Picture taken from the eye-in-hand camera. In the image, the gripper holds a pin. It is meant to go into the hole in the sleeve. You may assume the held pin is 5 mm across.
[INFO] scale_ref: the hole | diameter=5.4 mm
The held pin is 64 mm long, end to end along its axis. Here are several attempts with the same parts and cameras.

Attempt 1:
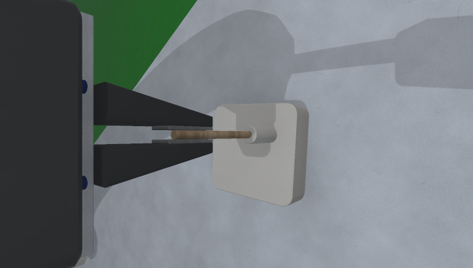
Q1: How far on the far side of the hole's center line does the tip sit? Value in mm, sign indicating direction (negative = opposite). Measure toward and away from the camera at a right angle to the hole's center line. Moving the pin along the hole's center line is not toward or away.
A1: 0

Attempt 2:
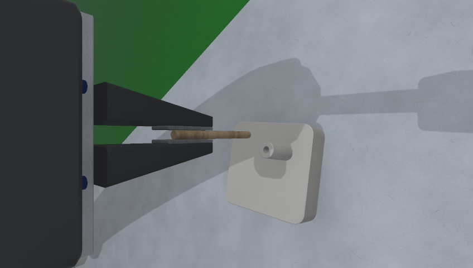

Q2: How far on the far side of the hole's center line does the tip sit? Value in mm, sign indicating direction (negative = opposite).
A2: 5
